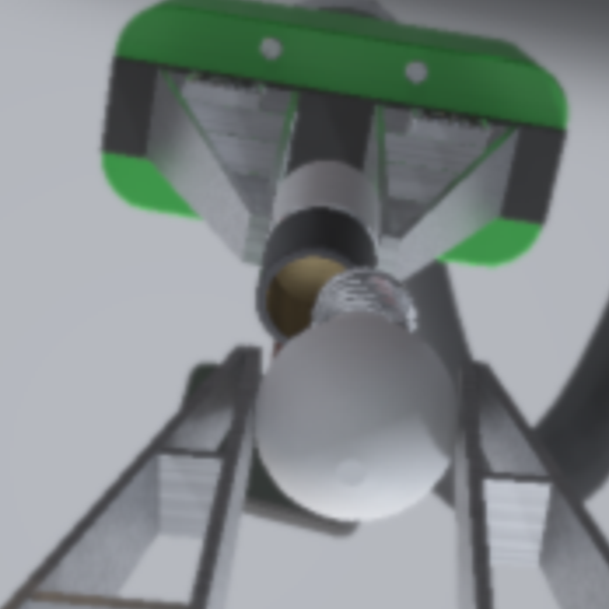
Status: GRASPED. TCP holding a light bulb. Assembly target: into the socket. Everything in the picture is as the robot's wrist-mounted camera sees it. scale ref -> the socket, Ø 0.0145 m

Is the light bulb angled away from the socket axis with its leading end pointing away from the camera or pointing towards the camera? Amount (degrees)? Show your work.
Leading end at (363, 311)
30 mm back along its center line: (355, 420)
If it were straight, that would be at (356, 421)
The difference has a component of 1.1 px towards the camera
At about 7.03 px/mm, that's 1.1 / 7.03 = 0.2 mm
Its tail end leans asin(0.2 / 30) = 0° that way
Final answer: 0°
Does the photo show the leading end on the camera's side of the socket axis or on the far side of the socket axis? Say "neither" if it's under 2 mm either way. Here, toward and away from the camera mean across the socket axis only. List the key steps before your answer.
Leading end at (363, 311), socket at (314, 302)
Gap along the axis ≈ 11.4 mm
Pushed straight in, it lands at (366, 275)
Its miss has a component of 31.4 px towards the camera
Scale that way ≈ 6.19 px/mm
Offset = 31.4 / 6.19 = 5.1 mm
Final answer: camera's side
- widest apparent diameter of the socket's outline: 98 px
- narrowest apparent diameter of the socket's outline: 88 px
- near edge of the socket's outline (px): (318, 257)
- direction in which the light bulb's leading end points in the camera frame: [0.14, -0.53, 0.84]
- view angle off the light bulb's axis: 26°
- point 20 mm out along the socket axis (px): (305, 368)
